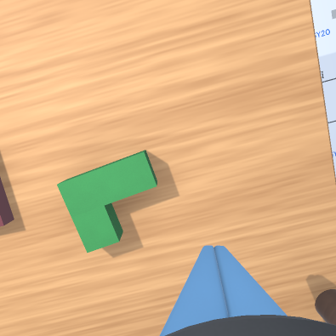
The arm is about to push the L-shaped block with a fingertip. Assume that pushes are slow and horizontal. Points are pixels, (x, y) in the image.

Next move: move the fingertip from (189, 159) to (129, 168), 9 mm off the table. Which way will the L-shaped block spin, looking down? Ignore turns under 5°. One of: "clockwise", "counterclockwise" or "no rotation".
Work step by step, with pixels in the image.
In the image, it goes mostly left.
The center of mass is at (106, 195).
The push's line passes above the center of mass.
Pushing left, above the center of mass, turns it counterclockwise.
Answer: counterclockwise
